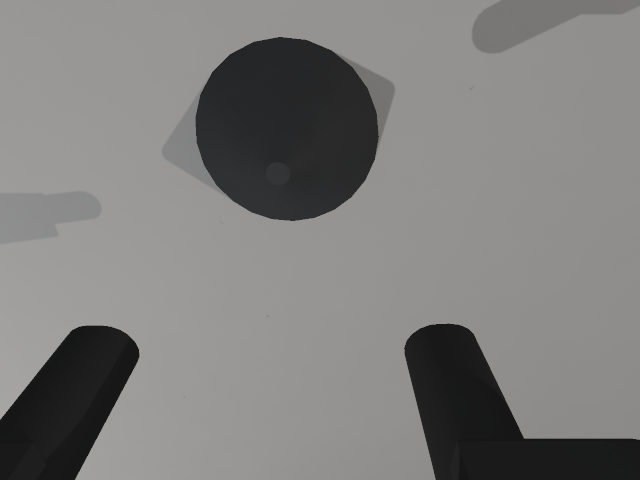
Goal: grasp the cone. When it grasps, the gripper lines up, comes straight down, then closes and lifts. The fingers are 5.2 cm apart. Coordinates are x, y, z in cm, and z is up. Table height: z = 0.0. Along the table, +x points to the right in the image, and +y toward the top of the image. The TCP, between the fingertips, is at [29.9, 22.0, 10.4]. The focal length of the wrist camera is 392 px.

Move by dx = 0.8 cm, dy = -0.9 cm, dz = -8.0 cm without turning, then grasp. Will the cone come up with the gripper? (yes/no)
no

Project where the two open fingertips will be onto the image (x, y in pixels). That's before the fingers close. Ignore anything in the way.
[248, 213] and [383, 212]

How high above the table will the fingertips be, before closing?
2.4 cm
